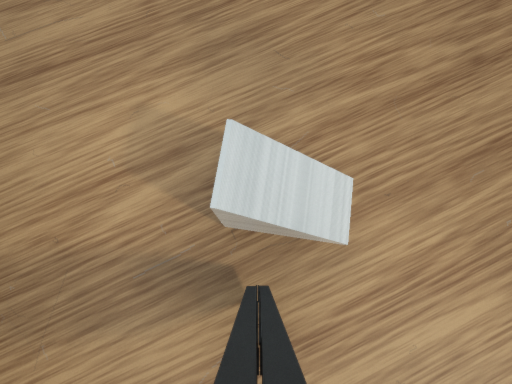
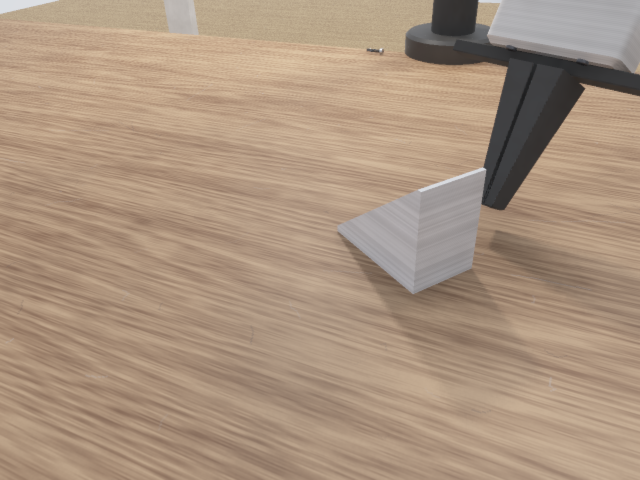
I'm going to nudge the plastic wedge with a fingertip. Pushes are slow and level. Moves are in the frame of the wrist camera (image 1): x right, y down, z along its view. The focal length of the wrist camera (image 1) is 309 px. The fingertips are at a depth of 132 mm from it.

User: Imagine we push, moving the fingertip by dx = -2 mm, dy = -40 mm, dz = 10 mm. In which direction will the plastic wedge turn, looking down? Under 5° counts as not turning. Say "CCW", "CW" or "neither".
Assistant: CW

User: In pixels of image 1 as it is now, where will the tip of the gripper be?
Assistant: [254, 202]

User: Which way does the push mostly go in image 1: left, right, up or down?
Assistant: up
